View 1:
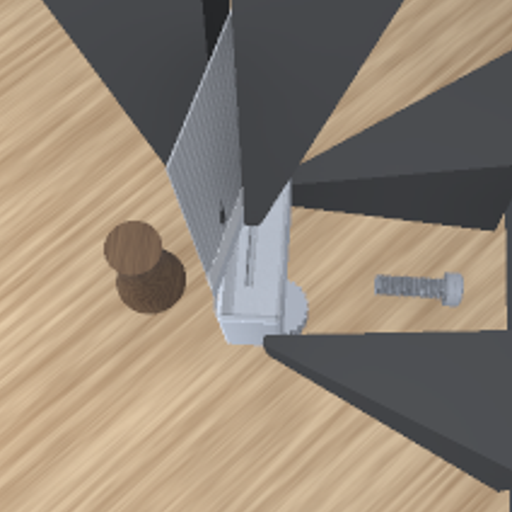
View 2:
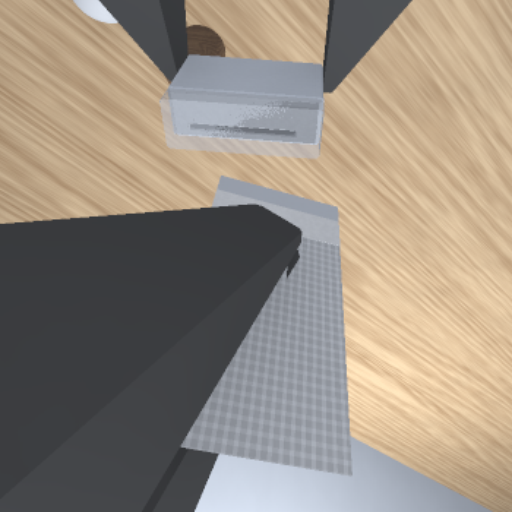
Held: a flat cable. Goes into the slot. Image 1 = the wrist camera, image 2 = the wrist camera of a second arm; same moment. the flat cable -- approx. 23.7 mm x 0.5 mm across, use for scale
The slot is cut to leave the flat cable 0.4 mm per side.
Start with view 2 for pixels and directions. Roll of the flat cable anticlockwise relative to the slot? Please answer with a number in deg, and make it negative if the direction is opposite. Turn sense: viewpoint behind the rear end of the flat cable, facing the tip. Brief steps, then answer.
Across its tip, its midline runs from [223, 176] to [334, 207]
Matched to the slot, that would run from [222, 188] to [338, 196]
So it's rolled about 15° clockwise
Final answer: -15
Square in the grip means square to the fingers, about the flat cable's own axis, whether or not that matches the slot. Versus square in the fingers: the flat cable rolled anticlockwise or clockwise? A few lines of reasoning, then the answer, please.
Across its tip, its midline runs from [223, 176] to [334, 207]
Square in the fingers, that would run from [222, 188] to [338, 196]
So it's rolled about 15° clockwise
Final answer: clockwise
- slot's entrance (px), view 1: [252, 230]
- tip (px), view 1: [237, 236]
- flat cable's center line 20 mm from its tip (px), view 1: [225, 181]
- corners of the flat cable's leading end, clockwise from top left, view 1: [256, 181], [259, 182], [217, 294], [214, 293]
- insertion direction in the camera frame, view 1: [0.01, 0.24, 0.97]
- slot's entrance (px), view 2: [242, 130]
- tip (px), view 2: [280, 192]
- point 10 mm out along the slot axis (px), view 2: [235, 155]
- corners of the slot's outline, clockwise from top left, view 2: [189, 124], [295, 131], [294, 136], [189, 128]
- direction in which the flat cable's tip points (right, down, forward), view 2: [0.05, -0.61, 0.79]
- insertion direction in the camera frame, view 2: [0.05, -0.61, 0.79]
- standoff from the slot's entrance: 19.8 mm
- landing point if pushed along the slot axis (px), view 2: [286, 135]
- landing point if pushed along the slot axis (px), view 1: [246, 276]
